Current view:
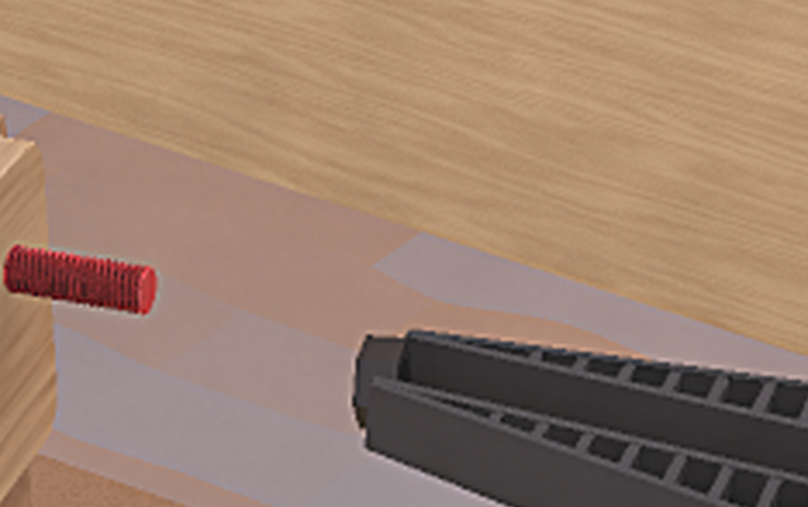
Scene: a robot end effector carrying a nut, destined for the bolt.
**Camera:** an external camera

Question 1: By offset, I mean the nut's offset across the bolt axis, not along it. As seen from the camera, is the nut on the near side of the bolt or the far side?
far
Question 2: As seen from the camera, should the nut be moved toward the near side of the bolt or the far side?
near
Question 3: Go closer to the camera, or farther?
Closer.
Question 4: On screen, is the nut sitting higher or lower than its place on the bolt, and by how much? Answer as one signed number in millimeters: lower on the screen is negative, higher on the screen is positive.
-8 mm
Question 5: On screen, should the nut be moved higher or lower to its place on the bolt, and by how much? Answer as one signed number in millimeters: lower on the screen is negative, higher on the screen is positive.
+8 mm
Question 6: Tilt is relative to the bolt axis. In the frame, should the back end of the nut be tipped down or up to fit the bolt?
down
